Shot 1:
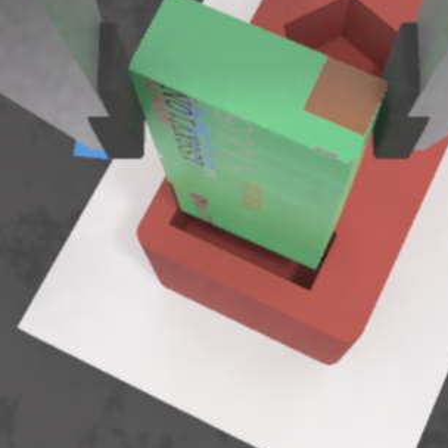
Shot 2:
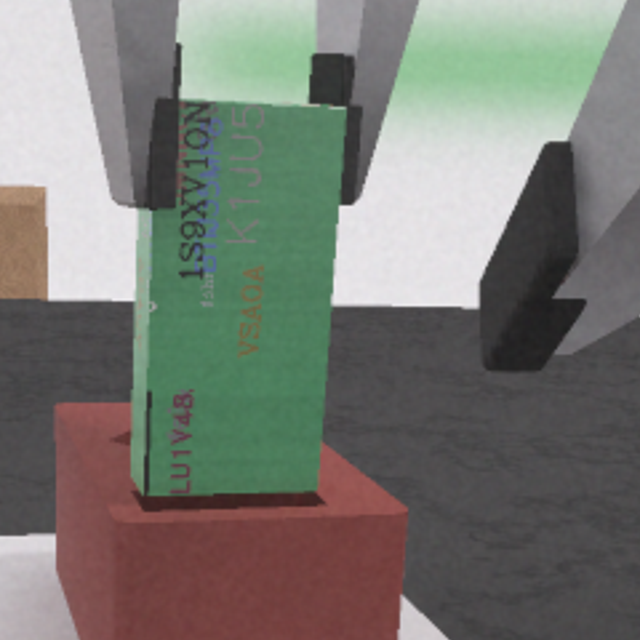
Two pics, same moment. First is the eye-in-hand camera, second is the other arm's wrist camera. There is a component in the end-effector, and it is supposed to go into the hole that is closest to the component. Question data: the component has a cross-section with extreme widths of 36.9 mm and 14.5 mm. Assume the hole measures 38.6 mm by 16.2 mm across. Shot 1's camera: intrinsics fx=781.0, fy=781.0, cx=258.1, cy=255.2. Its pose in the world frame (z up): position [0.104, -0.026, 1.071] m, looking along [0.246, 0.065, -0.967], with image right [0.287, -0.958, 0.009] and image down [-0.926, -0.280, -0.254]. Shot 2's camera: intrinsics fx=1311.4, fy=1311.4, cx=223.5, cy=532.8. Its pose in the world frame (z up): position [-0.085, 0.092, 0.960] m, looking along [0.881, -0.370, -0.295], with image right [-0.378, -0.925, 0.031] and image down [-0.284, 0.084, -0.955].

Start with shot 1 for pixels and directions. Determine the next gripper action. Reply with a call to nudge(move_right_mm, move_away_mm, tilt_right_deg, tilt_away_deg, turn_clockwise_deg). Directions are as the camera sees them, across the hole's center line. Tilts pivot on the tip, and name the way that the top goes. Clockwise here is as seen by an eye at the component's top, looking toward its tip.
nudge(-1.2, -3.6, 0, 2, 1)

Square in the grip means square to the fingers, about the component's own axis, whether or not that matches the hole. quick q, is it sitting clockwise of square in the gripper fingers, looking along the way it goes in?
yes

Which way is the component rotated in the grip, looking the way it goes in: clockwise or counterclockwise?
clockwise
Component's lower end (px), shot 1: (258, 212)
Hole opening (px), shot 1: (253, 228)
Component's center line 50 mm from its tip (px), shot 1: (258, 138)
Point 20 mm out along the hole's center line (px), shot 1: (253, 203)
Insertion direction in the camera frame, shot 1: [-0.01, 0.25, 0.97]
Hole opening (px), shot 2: (228, 497)
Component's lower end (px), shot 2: (223, 483)
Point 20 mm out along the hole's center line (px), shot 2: (232, 403)
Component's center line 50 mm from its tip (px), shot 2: (235, 241)
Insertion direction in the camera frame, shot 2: [-0.03, 0.96, 0.29]
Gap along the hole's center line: 2.0 mm
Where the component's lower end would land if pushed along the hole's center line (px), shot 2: (222, 493)
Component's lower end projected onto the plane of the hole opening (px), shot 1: (258, 215)

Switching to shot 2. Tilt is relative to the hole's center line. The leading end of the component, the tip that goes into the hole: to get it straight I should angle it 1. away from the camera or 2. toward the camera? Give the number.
2

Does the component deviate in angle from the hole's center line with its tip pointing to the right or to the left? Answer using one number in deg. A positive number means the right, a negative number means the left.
-1

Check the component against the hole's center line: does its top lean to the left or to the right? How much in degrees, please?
Right, 1°

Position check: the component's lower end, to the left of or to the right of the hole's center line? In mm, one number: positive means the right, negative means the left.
-1.3

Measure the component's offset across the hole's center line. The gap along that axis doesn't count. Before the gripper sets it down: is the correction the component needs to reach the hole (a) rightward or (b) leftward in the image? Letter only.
a
